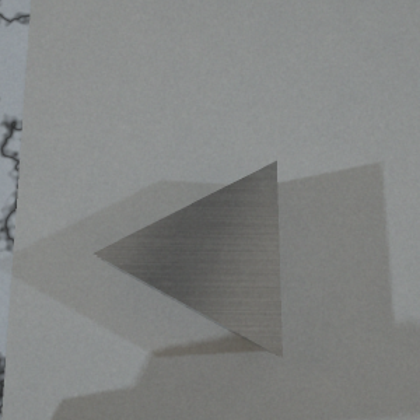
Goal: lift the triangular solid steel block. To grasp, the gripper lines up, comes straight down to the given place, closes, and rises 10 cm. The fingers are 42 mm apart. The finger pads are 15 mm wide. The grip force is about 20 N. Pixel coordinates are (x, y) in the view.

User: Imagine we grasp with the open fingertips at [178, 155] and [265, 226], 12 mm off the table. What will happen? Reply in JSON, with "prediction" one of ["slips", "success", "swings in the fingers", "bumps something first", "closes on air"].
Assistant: {"prediction": "bumps something first"}
